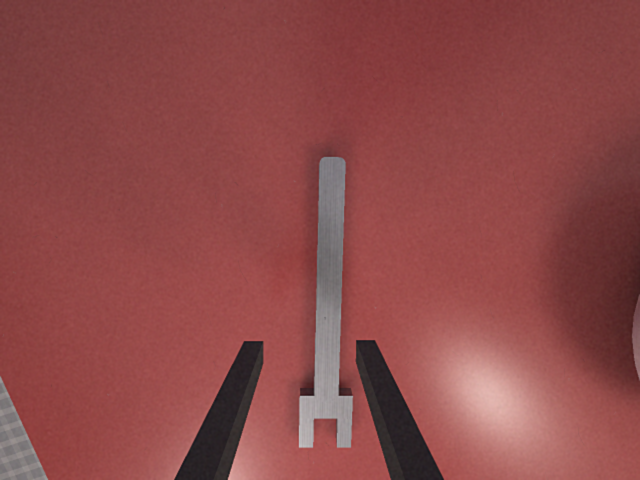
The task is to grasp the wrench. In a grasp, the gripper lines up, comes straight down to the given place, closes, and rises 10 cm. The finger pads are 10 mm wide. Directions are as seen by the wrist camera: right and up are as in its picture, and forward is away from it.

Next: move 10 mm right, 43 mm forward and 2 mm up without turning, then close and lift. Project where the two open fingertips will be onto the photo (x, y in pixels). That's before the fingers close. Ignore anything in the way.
(295, 320) and (365, 320)

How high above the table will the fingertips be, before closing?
5 mm

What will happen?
It's held firmly, and lifts cleanly.

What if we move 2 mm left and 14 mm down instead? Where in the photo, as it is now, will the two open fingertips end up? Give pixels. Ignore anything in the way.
(259, 384) and (351, 383)

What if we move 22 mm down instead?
(263, 402) and (355, 401)

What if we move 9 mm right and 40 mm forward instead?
(293, 325) and (364, 325)
